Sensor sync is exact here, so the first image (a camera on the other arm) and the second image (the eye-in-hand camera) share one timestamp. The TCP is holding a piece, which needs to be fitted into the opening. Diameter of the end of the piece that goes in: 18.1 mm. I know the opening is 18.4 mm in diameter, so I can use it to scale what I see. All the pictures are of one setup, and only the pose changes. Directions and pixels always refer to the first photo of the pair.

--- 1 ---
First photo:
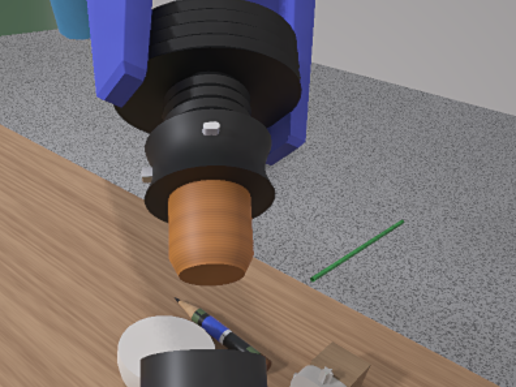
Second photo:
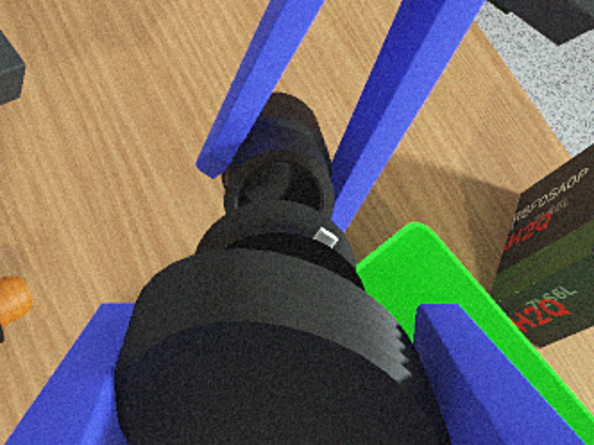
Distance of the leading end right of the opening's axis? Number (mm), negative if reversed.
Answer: 2.3

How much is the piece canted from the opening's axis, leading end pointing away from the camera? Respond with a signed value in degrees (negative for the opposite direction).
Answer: 0

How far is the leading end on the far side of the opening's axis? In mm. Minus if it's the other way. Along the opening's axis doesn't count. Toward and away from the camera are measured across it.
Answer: 0.8

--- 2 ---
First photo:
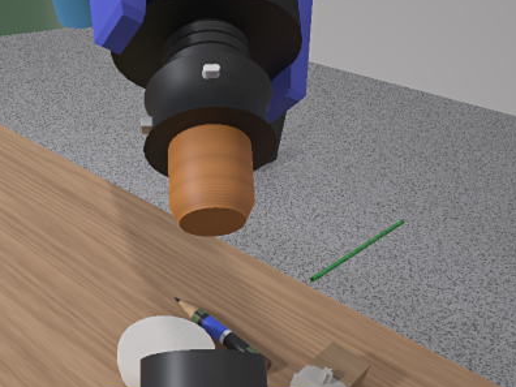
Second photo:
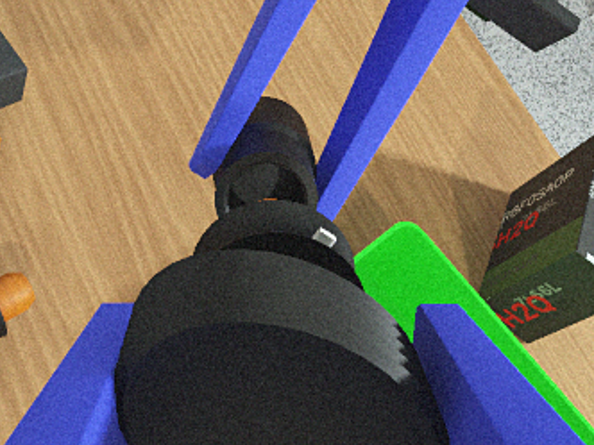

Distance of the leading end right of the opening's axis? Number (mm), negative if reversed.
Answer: 2.8

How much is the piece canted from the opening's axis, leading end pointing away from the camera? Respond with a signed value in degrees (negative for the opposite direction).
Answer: 0

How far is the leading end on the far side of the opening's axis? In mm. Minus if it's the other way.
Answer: -3.6
